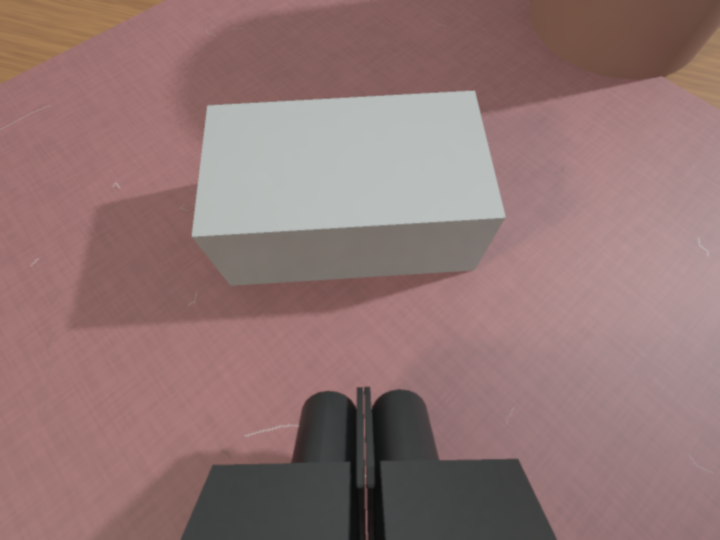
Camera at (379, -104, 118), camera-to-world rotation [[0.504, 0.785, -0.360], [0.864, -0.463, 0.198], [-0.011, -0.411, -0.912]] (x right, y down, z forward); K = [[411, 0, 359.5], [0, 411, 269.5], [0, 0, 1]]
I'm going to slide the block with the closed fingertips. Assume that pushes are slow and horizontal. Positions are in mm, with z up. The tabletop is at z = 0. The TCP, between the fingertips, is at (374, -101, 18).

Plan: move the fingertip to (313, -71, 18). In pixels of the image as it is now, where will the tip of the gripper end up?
(347, 181)

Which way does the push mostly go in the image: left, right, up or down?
up

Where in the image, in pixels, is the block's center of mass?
(347, 192)

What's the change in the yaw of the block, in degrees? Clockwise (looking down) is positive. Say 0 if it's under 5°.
0

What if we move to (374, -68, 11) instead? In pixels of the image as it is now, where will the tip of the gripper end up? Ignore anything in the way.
(474, 358)

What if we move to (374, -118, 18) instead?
(296, 467)
